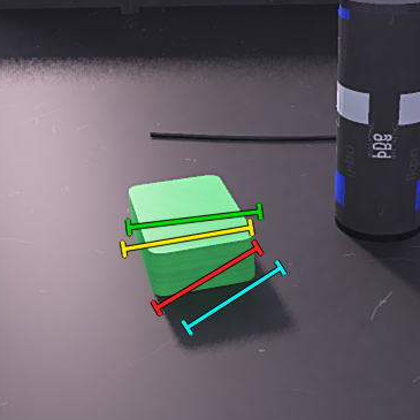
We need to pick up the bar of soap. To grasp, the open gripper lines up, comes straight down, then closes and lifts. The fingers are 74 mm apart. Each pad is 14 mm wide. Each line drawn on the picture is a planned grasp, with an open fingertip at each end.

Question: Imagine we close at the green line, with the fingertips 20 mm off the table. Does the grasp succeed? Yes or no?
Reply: Yes
